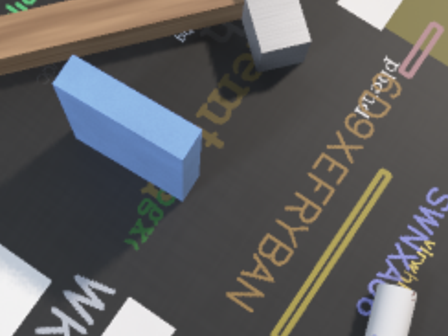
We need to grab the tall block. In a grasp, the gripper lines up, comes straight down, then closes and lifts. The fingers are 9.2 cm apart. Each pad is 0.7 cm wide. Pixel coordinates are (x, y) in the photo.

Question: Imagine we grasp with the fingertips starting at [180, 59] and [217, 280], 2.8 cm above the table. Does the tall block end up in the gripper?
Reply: No.
